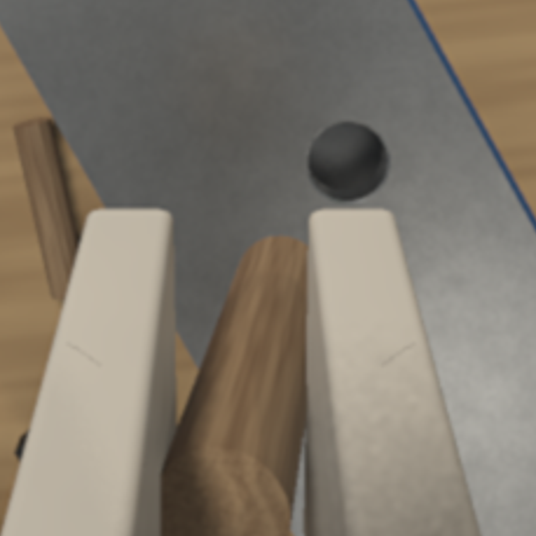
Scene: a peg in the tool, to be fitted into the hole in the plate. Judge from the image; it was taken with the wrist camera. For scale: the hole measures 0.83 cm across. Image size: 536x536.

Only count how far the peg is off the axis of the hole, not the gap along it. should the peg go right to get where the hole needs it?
yes
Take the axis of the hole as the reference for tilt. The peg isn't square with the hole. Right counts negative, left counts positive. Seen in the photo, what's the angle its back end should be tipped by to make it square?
-8°
